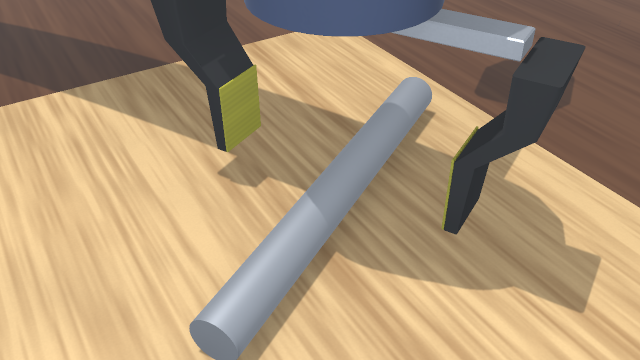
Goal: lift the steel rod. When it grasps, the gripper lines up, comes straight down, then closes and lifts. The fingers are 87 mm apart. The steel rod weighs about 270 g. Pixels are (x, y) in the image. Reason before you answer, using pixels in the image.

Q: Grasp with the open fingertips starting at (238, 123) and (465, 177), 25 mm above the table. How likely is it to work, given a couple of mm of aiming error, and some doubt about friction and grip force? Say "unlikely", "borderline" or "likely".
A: Way in: clear.
Between the pads: nothing. They close 9 mm short of it.
Answer: unlikely
